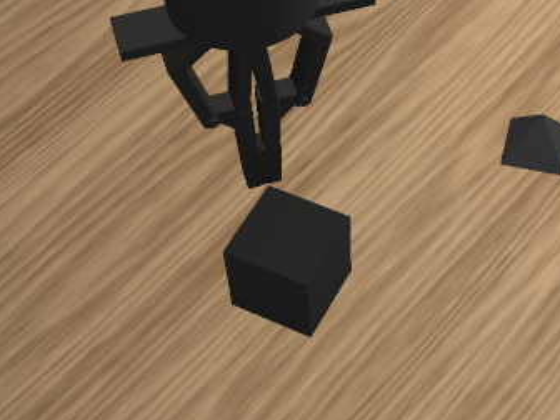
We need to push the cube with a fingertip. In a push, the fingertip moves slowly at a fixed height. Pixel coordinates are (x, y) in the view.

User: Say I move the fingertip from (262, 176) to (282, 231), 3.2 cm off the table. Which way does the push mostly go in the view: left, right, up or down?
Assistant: down

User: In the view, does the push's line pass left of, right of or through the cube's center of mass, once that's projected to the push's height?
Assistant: Through it

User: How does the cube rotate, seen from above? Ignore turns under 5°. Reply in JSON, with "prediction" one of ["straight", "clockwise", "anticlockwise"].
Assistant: {"prediction": "straight"}
